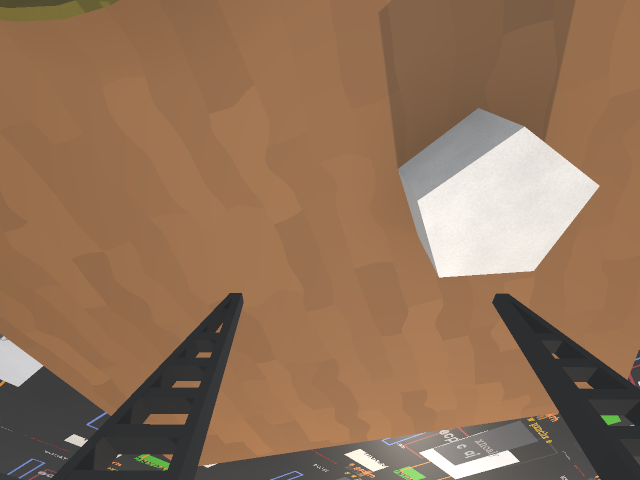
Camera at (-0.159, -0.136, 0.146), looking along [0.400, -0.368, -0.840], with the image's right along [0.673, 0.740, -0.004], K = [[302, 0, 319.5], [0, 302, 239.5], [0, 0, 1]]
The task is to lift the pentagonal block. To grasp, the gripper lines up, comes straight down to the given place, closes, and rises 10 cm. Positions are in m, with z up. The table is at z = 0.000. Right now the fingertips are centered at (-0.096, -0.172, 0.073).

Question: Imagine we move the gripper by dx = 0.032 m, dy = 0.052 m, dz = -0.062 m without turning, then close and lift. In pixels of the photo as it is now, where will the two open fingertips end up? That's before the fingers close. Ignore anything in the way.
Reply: (392, 190) and (565, 190)

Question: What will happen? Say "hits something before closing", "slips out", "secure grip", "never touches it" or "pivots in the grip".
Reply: secure grip
